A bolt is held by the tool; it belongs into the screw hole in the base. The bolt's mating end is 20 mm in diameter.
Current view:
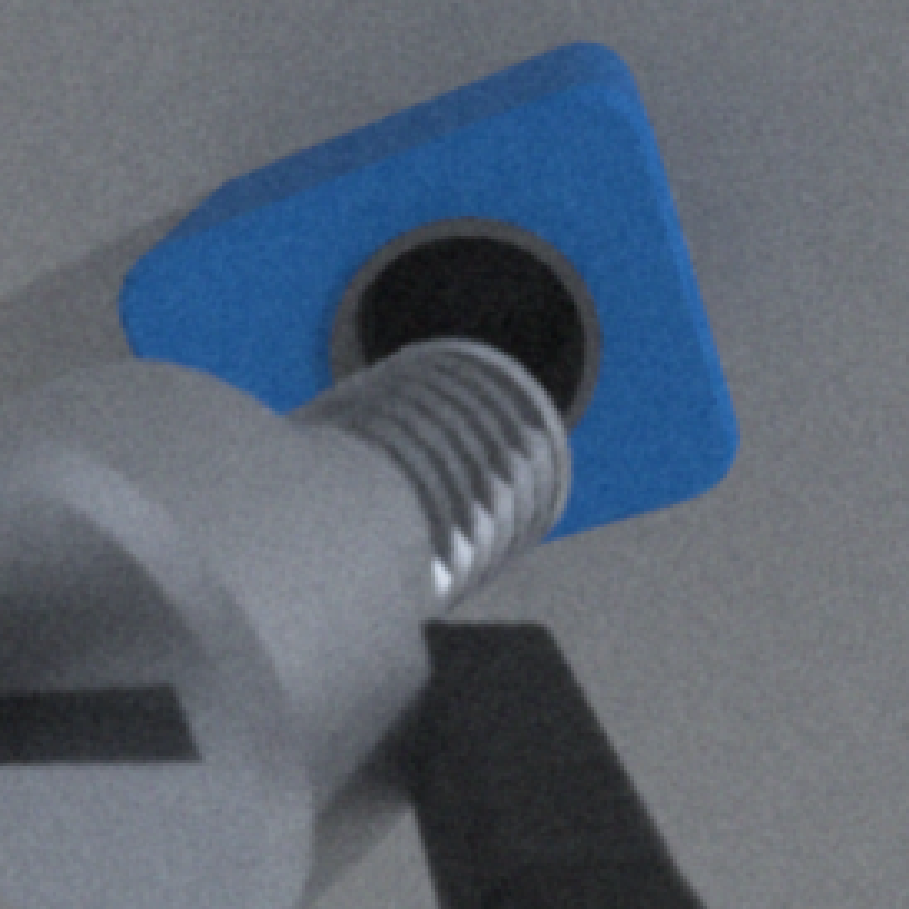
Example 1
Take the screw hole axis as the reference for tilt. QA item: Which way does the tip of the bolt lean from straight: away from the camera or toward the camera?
The tip leans 9° toward the camera.

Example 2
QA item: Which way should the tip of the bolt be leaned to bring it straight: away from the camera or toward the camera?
The tip should be leaned 9° away from the camera.

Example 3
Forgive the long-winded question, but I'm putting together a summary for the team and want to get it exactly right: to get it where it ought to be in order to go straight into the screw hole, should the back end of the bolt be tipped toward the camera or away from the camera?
Toward

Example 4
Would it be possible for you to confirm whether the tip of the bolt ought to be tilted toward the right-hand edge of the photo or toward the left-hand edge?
It ought to be tilted toward the left-hand edge.

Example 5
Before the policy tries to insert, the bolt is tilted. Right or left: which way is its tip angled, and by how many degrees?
Right, 27 degrees

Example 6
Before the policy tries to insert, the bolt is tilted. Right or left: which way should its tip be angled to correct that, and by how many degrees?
Left, 27 degrees

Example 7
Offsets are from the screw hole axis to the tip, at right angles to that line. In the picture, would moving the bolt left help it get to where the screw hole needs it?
Yes

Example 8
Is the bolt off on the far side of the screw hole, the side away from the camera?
Yes
